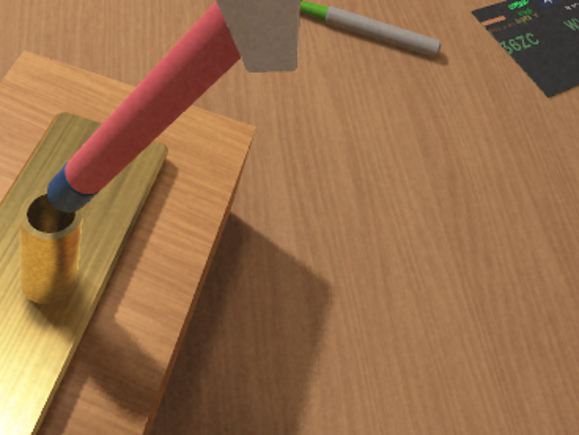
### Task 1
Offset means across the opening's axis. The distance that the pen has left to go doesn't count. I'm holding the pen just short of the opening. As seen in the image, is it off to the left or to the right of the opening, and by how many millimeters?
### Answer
To the right, 2.6 mm

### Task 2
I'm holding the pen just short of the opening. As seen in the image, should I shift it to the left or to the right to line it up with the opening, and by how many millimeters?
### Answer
To the left, 2.6 mm

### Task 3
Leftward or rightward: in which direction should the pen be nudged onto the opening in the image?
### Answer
Leftward

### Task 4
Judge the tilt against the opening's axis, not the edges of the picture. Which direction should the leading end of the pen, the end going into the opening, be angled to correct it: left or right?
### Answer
right

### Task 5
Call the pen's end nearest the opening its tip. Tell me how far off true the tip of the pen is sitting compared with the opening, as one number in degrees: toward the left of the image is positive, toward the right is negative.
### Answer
17°

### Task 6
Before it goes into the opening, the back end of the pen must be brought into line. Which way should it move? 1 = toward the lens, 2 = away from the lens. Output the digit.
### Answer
2

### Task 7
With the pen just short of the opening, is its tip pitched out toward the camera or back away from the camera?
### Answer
Back away from the camera

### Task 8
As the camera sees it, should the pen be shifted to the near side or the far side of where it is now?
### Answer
the far side

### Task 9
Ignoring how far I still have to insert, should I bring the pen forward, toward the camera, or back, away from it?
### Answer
I should bring it back.
